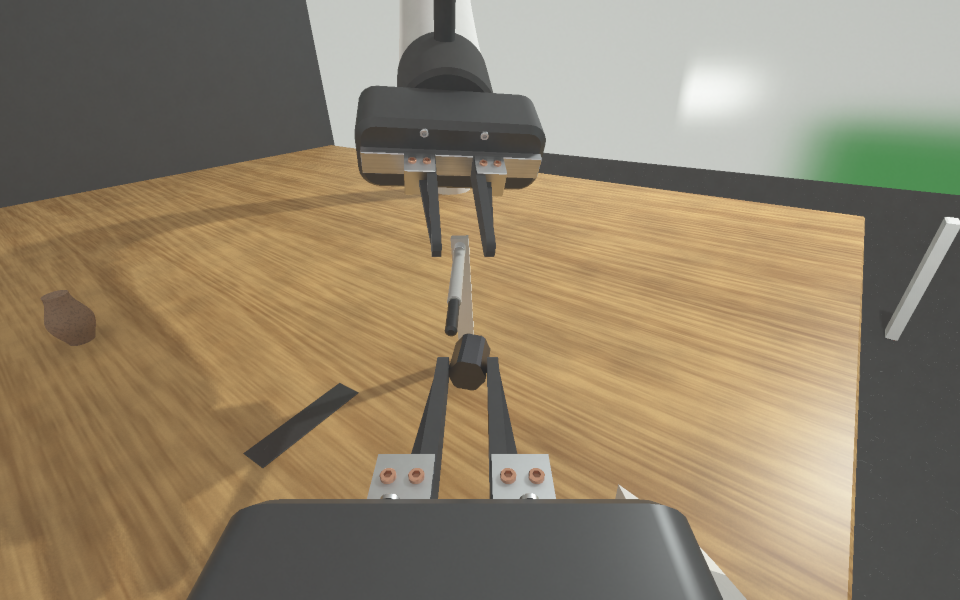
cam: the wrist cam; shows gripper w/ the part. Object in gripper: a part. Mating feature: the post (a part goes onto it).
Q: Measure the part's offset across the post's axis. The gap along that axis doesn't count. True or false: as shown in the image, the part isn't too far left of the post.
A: True

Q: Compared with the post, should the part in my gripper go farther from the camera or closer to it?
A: It should go closer to the camera.

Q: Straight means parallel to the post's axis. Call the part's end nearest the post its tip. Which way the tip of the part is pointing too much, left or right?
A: It points too much to the right.
